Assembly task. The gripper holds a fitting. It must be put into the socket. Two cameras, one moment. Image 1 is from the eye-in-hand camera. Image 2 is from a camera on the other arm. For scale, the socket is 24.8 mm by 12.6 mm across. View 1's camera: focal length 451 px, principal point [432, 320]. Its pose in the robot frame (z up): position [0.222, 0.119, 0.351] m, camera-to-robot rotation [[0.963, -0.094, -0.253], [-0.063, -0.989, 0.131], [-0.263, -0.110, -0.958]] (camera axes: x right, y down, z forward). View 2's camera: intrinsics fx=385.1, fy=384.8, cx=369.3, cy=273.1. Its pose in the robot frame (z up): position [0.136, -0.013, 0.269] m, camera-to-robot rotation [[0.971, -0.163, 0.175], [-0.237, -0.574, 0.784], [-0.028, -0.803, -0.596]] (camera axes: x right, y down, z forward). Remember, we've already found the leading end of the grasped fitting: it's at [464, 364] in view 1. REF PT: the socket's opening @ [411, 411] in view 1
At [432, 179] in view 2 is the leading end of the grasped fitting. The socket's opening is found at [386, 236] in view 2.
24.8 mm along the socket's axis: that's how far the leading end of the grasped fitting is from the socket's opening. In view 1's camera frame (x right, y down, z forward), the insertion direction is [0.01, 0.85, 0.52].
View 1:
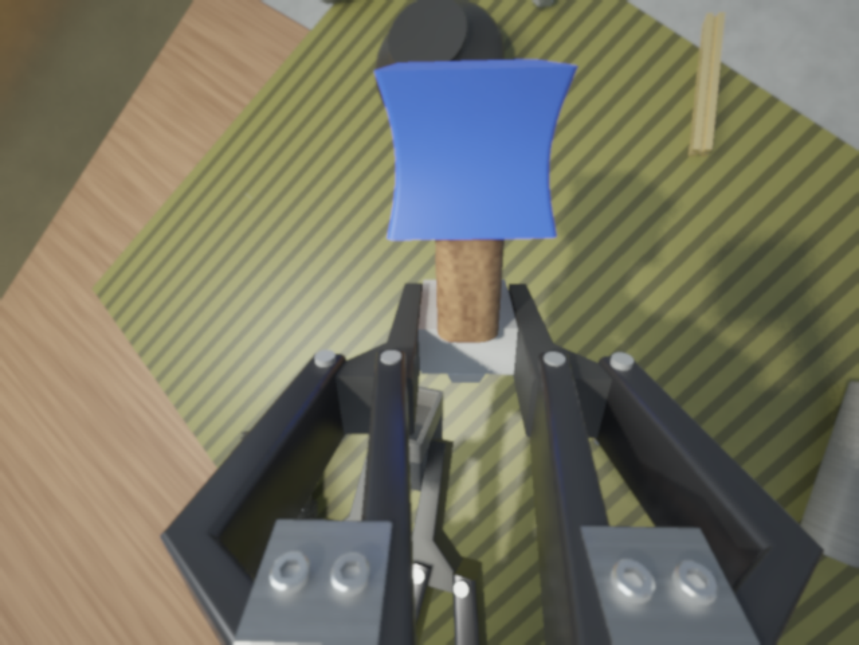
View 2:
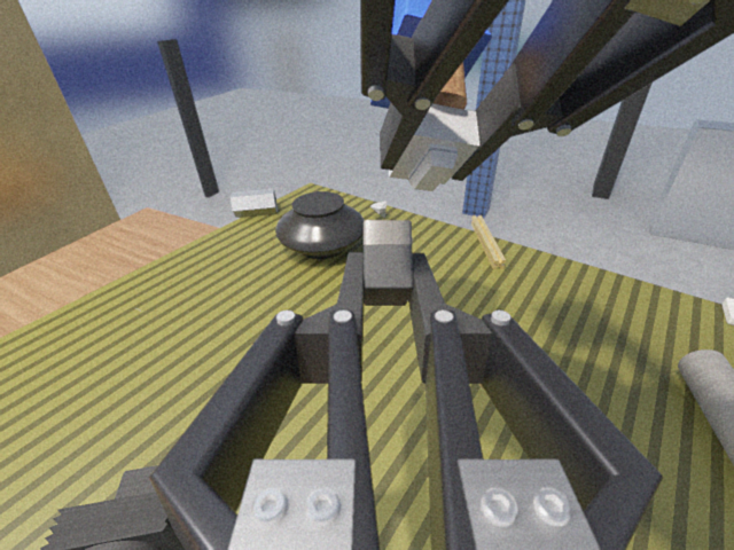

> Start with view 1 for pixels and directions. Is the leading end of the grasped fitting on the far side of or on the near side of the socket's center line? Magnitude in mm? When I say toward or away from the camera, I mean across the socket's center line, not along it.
near side, 4.8 mm
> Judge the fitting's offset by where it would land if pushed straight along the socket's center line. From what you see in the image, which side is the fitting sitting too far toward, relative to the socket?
The right
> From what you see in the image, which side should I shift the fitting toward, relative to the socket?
The left
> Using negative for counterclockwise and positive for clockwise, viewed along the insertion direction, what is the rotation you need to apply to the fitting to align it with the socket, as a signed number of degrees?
+15.3°
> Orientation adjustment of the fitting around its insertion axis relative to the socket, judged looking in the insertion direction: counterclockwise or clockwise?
clockwise
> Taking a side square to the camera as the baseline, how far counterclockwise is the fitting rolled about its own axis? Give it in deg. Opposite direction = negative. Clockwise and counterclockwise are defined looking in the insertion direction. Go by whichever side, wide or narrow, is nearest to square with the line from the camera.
2.5
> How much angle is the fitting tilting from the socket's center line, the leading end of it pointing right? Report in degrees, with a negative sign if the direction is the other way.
0.9
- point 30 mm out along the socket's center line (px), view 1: [408, 342]
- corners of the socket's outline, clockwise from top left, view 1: [406, 387], [437, 393], [416, 440], [382, 432]
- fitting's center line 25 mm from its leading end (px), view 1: [465, 296]
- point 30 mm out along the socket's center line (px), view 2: [385, 167]
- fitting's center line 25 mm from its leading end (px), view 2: [428, 126]
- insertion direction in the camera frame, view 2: [0.00, 0.96, -0.29]
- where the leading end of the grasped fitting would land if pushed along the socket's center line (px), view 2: [435, 237]
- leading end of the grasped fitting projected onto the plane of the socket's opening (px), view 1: [462, 421]
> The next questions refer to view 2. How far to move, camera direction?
2.7 mm toward the camera.
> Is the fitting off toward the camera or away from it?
away
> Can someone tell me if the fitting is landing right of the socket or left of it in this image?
It's landing right of it.
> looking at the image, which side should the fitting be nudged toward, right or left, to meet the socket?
left
